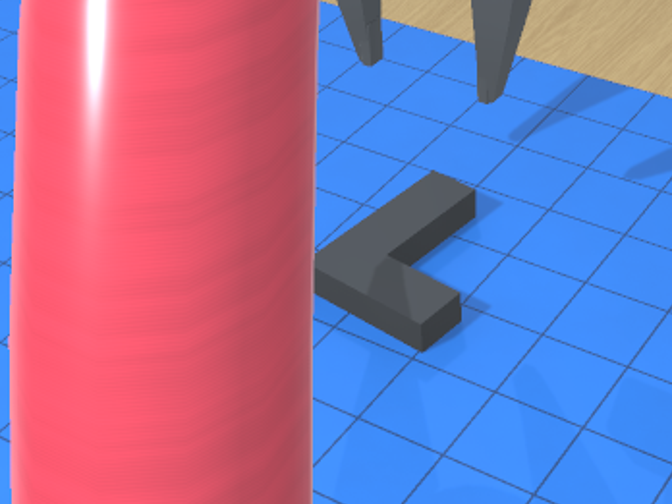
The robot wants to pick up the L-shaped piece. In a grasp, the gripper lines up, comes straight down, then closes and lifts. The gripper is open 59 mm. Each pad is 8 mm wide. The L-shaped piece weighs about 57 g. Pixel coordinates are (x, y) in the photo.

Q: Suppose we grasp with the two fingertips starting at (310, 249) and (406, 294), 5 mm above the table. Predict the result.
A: A finger hits the L-shaped piece on the way in.
